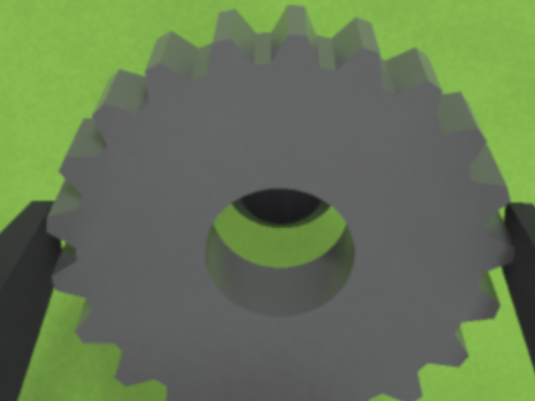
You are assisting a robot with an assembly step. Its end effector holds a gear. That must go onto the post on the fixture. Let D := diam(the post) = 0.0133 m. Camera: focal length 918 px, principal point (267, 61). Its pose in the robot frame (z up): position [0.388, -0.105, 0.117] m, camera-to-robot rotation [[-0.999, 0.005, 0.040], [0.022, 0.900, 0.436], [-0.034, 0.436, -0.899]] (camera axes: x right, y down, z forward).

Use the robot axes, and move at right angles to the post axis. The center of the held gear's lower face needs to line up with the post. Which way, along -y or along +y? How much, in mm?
-y, 0.2 mm
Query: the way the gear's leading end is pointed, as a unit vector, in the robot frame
[0.02, 0.08, -1.00]
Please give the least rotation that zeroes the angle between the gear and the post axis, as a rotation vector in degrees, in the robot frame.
[-5, 1, 0]
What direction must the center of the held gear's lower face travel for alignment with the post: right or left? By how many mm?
0.0 mm
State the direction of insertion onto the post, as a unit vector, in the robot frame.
[0.00, 0.00, -1.00]
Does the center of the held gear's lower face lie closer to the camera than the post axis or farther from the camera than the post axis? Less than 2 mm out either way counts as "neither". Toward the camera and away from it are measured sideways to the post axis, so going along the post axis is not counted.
neither
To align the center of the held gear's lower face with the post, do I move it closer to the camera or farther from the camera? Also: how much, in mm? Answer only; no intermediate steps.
Closer, 0.2 mm
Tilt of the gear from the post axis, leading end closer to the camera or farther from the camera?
Farther
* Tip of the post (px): (280, 189)
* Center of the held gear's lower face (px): (279, 208)
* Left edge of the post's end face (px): (238, 188)
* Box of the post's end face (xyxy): [238, 153, 323, 224]
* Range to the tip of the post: 10.3 cm
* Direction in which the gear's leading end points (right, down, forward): [0.01, -0.36, 0.93]
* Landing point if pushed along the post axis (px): (280, 191)
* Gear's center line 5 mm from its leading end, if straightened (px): (278, 237)
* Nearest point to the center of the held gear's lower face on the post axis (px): (280, 207)
